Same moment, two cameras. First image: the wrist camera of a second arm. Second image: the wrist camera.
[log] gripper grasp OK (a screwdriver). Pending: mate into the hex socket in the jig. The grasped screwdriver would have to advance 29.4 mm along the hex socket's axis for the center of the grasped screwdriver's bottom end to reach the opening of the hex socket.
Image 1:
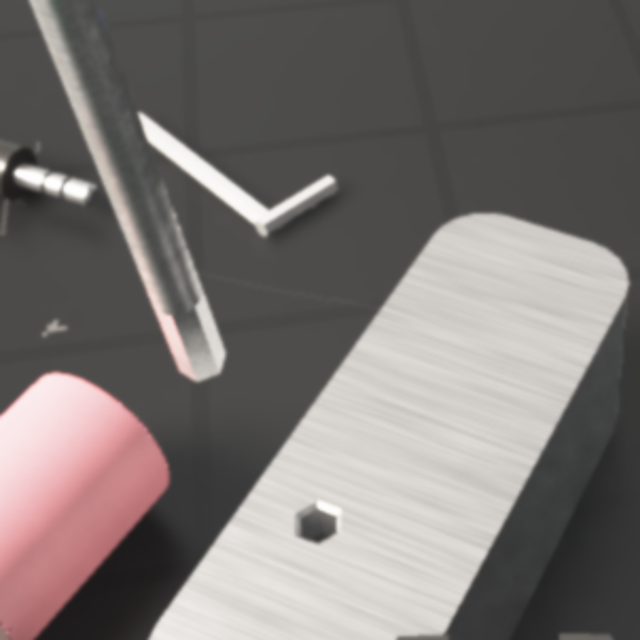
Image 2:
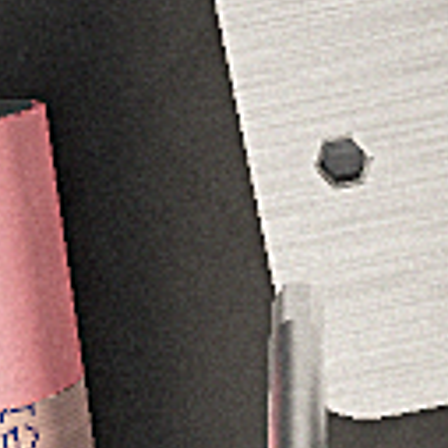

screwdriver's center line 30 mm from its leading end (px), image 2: (297, 438)
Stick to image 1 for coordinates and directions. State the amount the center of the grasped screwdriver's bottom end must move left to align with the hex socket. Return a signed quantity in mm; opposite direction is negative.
-8.2
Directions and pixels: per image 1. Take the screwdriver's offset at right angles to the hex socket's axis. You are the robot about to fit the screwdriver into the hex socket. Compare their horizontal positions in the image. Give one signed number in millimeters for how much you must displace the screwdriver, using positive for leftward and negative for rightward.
-8.2 mm
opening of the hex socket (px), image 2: (343, 161)
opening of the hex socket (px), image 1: (318, 523)
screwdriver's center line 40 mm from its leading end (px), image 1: (76, 31)
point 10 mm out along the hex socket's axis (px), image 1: (309, 465)
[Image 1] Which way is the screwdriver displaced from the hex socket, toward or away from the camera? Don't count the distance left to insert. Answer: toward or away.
toward
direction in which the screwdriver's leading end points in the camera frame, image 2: [-0.02, -0.30, 0.95]
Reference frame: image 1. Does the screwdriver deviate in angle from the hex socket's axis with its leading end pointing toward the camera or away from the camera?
away
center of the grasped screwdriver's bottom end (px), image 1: (203, 364)
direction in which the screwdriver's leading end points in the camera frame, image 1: [0.05, 0.68, 0.73]
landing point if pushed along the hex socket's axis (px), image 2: (297, 237)
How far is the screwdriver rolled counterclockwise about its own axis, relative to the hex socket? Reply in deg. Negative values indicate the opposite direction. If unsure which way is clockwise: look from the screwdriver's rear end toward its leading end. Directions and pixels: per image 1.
-12
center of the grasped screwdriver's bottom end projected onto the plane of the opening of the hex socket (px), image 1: (242, 549)
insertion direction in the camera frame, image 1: [-0.02, 0.75, 0.67]
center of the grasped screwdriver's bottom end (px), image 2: (297, 302)
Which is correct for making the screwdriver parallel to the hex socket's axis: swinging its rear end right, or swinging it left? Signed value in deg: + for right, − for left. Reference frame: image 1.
+5
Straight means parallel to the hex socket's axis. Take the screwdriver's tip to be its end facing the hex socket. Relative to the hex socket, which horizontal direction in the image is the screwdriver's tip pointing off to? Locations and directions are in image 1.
Right
